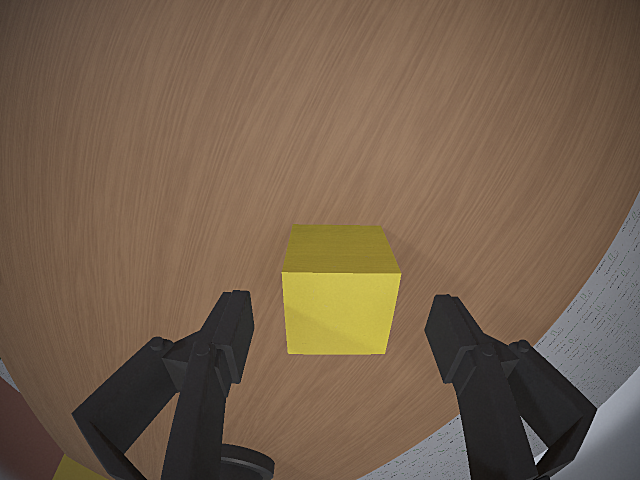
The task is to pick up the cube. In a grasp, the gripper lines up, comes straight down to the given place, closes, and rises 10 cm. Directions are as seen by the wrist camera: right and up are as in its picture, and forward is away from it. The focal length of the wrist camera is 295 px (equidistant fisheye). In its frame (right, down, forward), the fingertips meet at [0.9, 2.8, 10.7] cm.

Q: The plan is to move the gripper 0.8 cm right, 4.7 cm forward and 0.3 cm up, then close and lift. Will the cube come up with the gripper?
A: Yes

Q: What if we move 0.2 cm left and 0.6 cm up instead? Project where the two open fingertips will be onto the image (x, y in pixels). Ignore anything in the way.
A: [246, 295] and [423, 299]
